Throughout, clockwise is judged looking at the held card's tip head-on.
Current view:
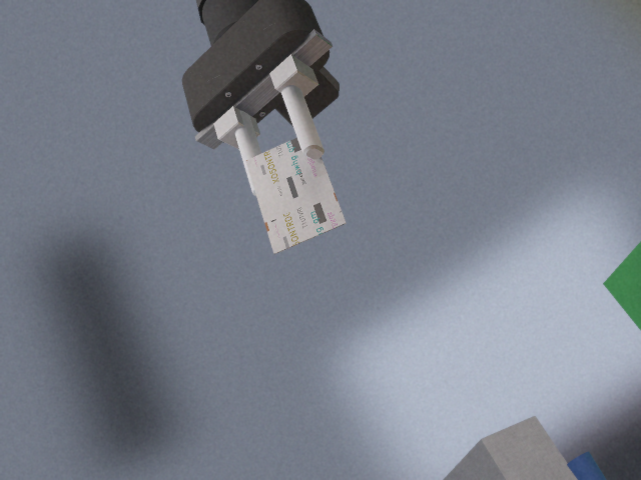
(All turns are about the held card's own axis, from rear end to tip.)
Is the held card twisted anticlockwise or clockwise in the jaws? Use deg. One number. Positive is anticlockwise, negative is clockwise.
-22
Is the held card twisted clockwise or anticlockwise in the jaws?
clockwise
